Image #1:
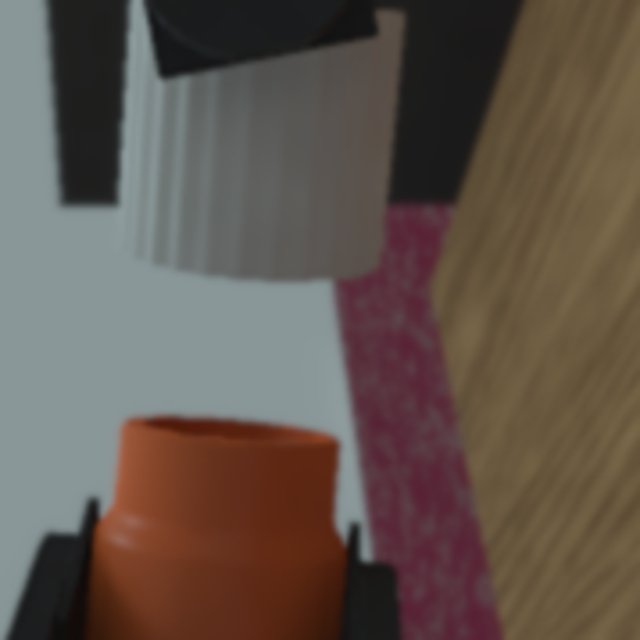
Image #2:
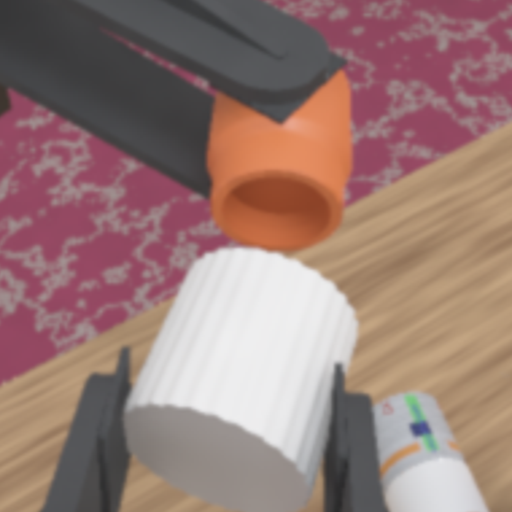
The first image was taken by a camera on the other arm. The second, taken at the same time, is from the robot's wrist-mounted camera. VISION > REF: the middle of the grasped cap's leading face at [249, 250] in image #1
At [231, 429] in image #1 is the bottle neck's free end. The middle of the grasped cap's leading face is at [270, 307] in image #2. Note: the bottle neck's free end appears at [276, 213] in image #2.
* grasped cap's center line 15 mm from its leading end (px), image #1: [258, 126]
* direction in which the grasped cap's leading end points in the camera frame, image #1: [-0.08, 0.98, 0.16]
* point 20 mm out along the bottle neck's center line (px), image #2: [271, 300]
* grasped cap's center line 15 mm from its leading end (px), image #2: [243, 380]
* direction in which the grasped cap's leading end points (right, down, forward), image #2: [0.32, -0.65, 0.69]
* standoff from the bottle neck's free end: 21 mm
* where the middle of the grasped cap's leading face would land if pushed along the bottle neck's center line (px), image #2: [276, 213]
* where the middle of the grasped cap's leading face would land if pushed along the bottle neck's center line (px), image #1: [232, 429]
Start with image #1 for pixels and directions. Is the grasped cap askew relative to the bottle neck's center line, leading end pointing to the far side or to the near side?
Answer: far side
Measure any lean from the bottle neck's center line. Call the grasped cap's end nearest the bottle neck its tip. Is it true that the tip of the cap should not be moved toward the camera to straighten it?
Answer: No
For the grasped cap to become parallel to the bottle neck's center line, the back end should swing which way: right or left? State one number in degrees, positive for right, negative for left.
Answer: 1
